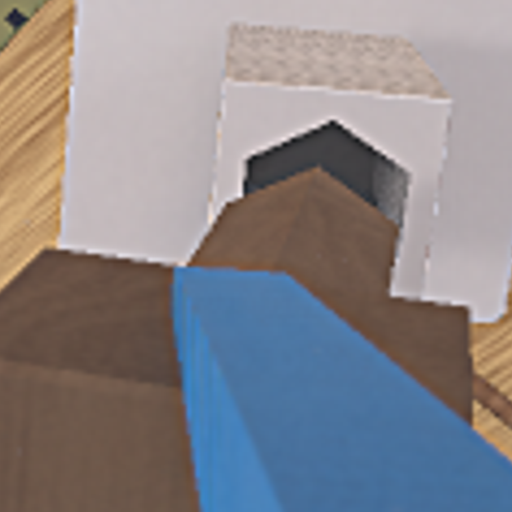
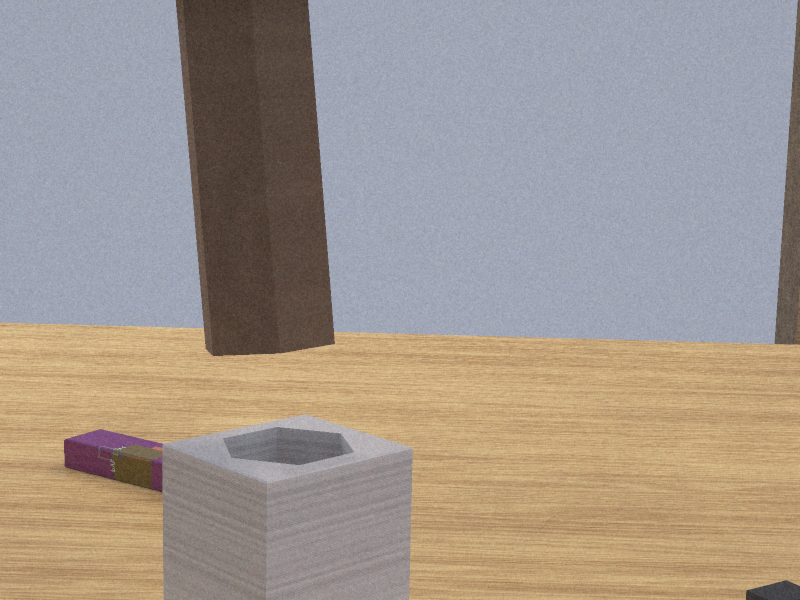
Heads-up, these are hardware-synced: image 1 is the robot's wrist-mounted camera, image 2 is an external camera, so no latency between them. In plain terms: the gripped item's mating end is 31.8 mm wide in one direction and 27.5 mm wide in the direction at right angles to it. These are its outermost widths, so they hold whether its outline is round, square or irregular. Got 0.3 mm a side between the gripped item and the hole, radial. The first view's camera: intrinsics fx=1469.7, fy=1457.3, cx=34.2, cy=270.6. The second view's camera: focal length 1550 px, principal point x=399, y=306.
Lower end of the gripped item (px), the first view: x=305, y=261
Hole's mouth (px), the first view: x=322, y=210
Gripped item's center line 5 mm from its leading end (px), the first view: x=302, y=270
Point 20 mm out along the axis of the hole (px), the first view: x=328, y=241
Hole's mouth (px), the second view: x=287, y=445
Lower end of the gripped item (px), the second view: x=269, y=346
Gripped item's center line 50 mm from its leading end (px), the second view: x=251, y=126
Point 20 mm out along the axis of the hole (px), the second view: x=288, y=360
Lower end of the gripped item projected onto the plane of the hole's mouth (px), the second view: x=268, y=444
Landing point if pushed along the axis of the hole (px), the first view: x=300, y=224
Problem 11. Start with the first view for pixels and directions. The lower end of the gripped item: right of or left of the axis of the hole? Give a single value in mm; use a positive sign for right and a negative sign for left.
-4.0
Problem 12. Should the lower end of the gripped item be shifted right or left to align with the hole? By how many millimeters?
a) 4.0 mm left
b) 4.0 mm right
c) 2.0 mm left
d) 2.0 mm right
b
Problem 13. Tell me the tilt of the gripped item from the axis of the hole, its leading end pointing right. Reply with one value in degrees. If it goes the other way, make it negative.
8
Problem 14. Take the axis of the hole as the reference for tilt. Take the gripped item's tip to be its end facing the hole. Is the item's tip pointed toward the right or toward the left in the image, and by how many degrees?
Toward the right, 8°
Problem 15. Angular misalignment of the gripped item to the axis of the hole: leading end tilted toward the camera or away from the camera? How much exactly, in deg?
Away, 2°
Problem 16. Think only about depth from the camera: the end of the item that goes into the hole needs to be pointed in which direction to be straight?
Toward the camera
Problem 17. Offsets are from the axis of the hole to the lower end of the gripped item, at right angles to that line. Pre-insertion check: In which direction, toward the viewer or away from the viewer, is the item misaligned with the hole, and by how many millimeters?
Away from the viewer, 1.9 mm
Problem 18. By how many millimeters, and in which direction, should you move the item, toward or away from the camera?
1.9 mm toward the camera
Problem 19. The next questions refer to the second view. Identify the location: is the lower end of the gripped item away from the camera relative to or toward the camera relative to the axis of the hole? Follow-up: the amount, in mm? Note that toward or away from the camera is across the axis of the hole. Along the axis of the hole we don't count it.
Away, 0.8 mm
